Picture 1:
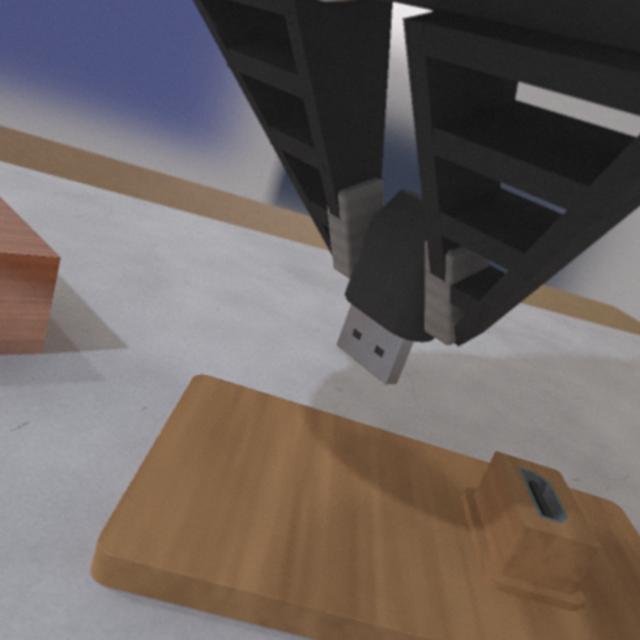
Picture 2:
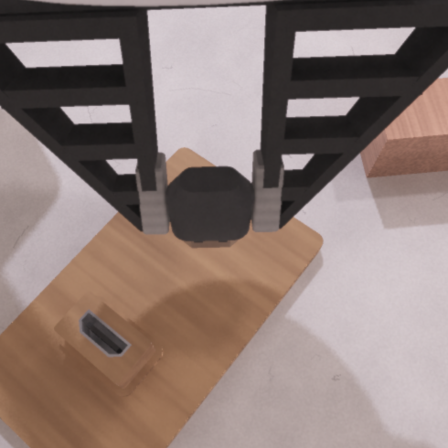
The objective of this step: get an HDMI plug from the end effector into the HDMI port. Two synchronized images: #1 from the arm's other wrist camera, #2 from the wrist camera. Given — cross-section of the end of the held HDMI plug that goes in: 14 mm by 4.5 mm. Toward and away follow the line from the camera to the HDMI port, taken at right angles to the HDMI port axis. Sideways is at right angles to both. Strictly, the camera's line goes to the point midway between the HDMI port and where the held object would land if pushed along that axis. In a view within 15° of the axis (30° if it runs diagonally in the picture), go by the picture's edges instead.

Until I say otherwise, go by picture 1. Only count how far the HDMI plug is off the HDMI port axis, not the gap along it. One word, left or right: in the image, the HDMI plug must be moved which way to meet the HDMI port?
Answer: right

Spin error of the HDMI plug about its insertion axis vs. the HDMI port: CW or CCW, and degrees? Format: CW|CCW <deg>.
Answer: CCW 39

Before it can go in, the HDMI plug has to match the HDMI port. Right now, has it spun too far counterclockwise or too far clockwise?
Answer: counterclockwise
